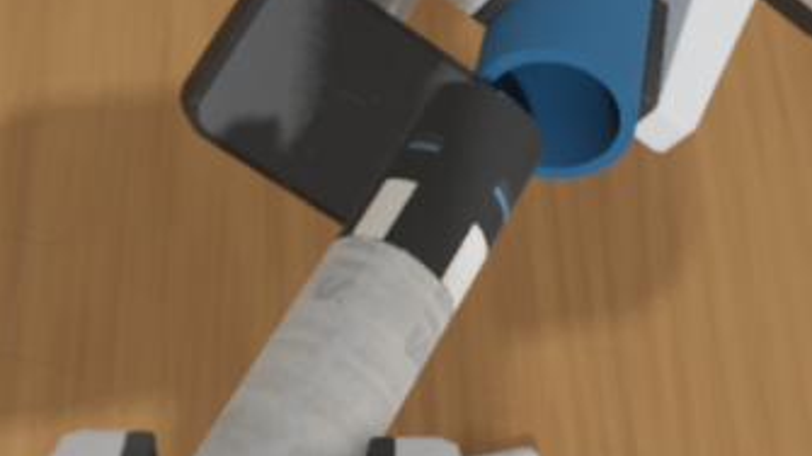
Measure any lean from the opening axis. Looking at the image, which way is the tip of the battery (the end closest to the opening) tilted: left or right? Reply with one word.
right

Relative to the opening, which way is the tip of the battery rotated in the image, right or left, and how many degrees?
Right, 15 degrees

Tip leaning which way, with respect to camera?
Toward the camera.

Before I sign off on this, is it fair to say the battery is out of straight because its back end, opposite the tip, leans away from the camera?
Yes

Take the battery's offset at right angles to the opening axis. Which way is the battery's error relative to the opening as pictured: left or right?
Left

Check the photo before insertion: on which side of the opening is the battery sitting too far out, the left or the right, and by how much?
The left, 5 mm
